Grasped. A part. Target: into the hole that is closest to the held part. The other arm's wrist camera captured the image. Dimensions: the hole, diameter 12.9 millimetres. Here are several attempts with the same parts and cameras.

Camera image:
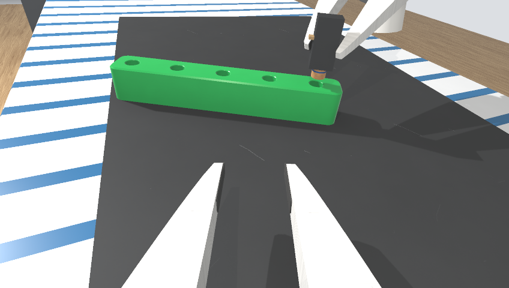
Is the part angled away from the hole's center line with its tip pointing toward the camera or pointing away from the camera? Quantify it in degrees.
0°
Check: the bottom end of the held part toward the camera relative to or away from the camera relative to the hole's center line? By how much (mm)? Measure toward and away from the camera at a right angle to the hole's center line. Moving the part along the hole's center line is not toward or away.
0.0 mm

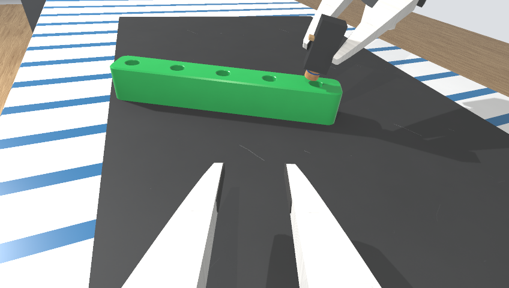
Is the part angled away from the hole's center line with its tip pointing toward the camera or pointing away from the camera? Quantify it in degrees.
4° away

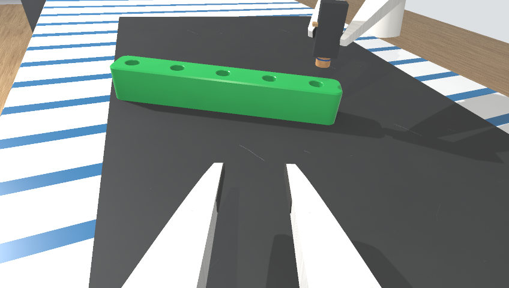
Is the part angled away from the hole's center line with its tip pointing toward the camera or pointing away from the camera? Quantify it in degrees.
0°
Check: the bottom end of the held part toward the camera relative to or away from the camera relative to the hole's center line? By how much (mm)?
3.8 mm away

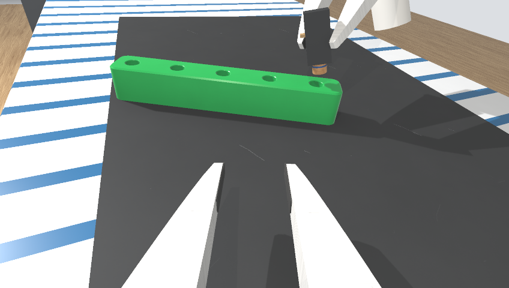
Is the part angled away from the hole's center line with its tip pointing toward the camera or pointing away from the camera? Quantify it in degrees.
3° toward
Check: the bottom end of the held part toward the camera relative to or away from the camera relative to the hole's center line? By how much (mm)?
2.1 mm away

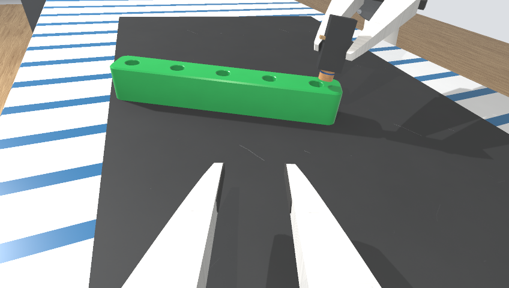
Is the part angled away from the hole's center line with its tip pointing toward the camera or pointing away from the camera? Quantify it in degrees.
8° toward
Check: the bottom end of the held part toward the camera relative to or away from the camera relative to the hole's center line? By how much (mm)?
2.5 mm toward

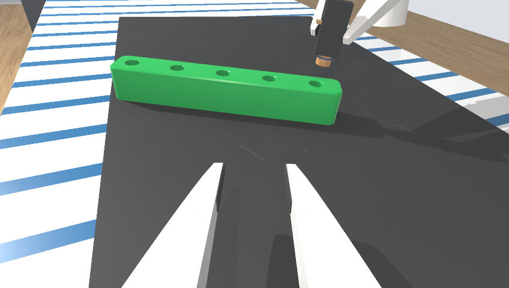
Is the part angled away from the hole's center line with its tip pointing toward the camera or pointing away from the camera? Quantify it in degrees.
3° toward
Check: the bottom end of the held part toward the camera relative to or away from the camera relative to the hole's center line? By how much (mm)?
3.6 mm away

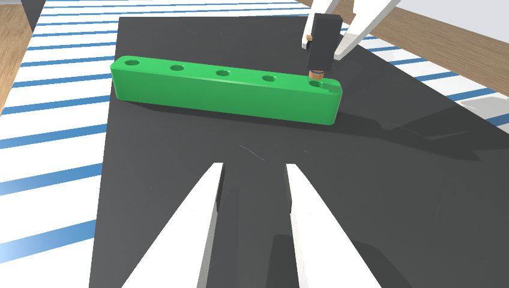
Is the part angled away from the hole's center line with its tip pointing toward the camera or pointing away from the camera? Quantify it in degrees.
2° away
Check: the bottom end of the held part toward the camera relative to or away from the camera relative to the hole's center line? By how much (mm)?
0.7 mm toward

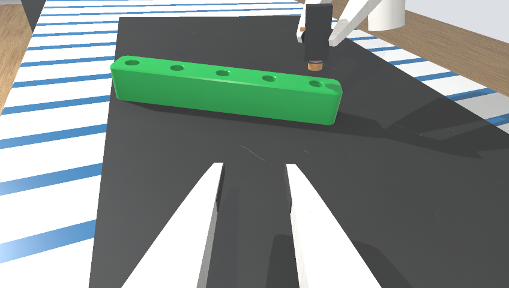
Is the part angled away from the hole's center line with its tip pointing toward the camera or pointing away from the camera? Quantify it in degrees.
2° toward
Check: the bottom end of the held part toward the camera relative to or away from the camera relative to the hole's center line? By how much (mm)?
1.7 mm away
